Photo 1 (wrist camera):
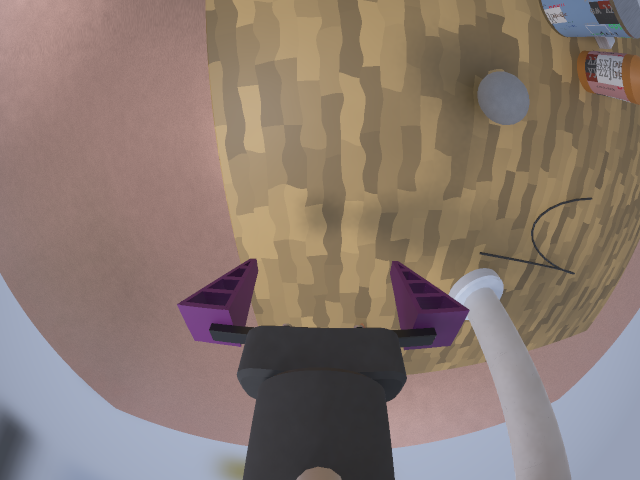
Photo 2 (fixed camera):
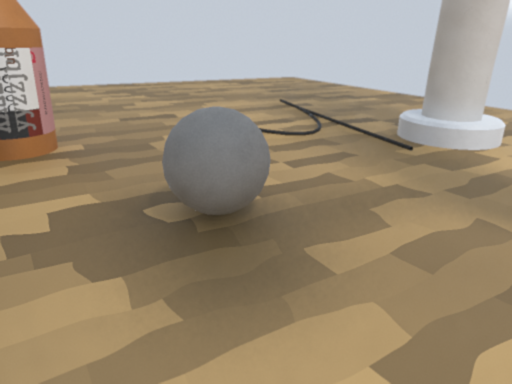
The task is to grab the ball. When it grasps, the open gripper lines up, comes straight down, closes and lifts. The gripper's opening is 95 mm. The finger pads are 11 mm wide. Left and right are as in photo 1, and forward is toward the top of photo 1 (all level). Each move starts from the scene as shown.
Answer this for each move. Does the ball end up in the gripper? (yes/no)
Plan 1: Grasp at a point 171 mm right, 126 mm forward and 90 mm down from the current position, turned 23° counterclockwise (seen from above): yes
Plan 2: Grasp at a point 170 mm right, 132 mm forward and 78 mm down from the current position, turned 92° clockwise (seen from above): yes
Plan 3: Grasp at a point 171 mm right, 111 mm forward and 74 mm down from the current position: no
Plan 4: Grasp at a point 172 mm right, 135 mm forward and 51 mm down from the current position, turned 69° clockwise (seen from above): no
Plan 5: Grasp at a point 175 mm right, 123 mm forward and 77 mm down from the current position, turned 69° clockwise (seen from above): yes
